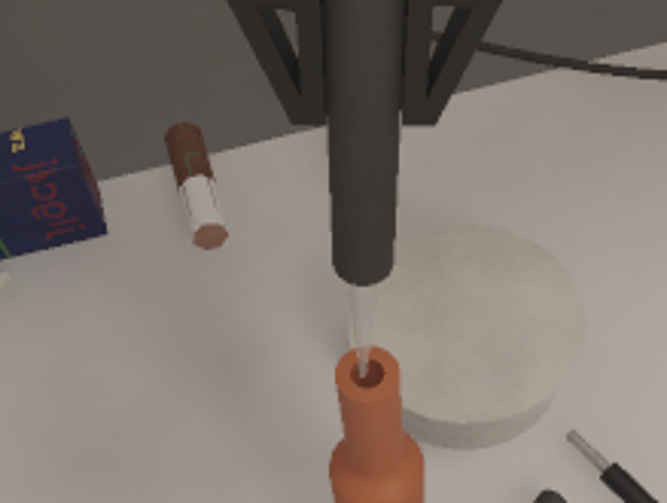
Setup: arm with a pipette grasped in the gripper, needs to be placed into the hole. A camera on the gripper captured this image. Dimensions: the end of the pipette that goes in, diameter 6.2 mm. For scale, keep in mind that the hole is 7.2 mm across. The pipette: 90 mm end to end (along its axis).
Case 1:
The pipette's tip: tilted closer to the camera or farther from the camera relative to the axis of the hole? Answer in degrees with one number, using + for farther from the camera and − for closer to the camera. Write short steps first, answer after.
If it were straight, the pipette would be seen about 33° from end-on
It's seen about 34° from end-on
Its upper end leans 34 - 33 = 1° farther from the camera, so its tip points closer to the camera
Answer: -1
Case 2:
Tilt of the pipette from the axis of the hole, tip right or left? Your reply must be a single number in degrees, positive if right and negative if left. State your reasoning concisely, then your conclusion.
Tip at (362, 376)
50 mm back along its center line: (363, 192)
If it were straight, that would be at (343, 196)
The difference has a component of 20.4 px right
At about 6.49 px/mm, that's 20.4 / 6.49 = 3.1 mm
Its upper end leans asin(3.1 / 50) = 4° that way, so its tip points left
Answer: -4
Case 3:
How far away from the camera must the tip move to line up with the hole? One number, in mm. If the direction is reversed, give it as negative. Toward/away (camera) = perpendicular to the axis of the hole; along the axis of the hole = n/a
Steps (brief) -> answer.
Tip at (362, 376), hole at (367, 373)
Gap along the axis ≈ 6.1 mm
Pushed straight in, it lands at (364, 392)
Its miss has a component of 18.2 px closer to the camera
Scale that way ≈ 4.11 px/mm
Offset = 18.2 / 4.11 = 4.4 mm
Answer: +4.4
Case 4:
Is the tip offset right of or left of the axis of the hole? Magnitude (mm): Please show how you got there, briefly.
Tip at (362, 376), hole at (367, 373)
Gap along the axis ≈ 6.1 mm
Pushed straight in, it lands at (364, 392)
Its miss has a component of 4.9 px left
Scale that way ≈ 4.78 px/mm
Offset = 4.9 / 4.78 = 1.0 mm
Answer: Left, 1.0 mm
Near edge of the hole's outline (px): (368, 388)
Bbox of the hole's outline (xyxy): [350, 359, 384, 388]
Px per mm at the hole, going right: 4.8
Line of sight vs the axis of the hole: 33°
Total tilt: 4°
